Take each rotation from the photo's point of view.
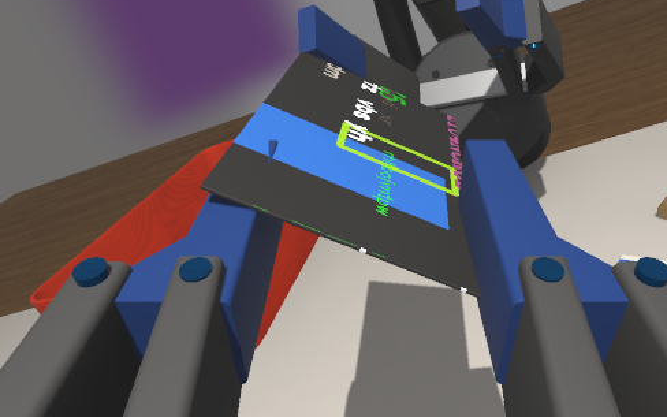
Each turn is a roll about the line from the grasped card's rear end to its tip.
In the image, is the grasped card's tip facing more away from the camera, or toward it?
away
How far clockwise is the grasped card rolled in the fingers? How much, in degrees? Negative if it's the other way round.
23
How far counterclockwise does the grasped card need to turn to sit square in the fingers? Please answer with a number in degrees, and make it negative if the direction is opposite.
23
